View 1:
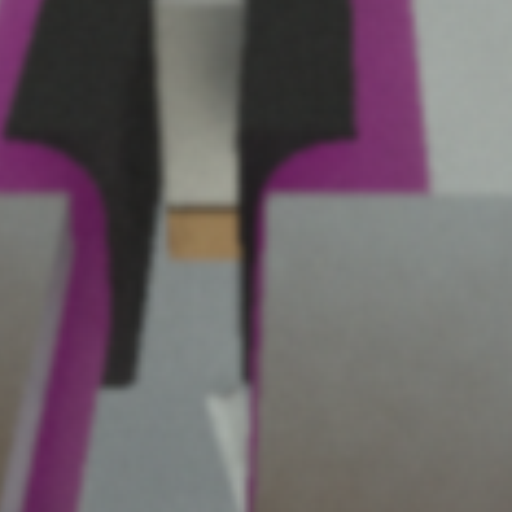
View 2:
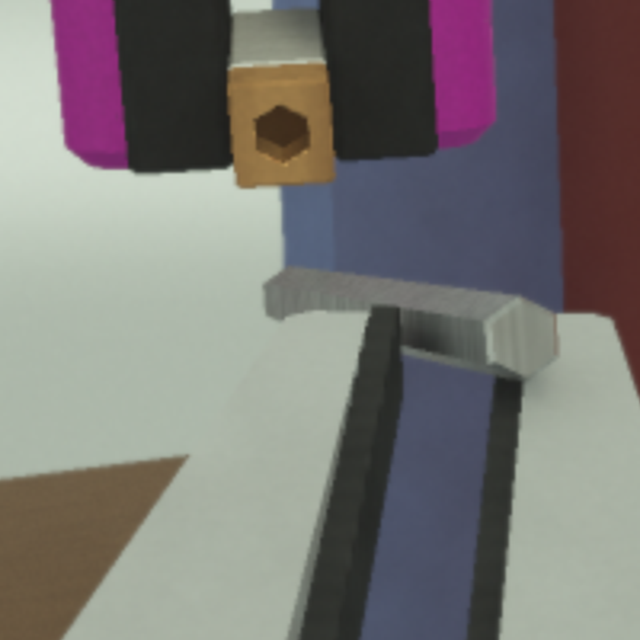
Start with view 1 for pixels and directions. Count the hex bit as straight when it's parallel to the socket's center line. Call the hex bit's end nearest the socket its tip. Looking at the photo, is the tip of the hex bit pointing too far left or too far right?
It's pointing too far left.
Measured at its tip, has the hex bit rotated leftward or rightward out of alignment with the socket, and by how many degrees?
Leftward, 12.7°
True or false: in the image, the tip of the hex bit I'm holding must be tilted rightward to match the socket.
True
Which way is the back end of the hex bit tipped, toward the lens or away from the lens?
Toward the lens
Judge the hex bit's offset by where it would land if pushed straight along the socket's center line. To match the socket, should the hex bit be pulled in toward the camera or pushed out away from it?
Pulled in
